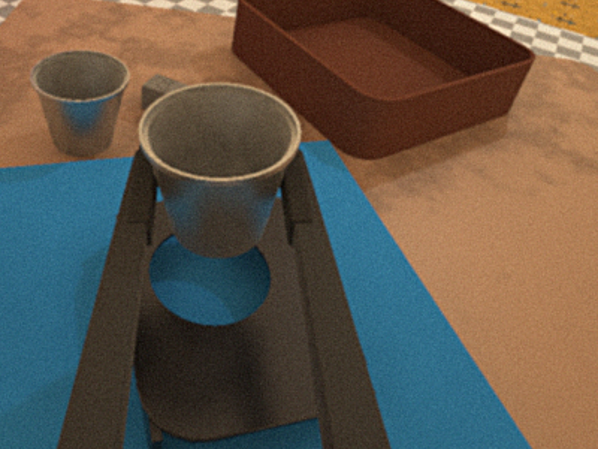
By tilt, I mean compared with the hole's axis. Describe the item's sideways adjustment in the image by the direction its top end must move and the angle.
Right, 6°
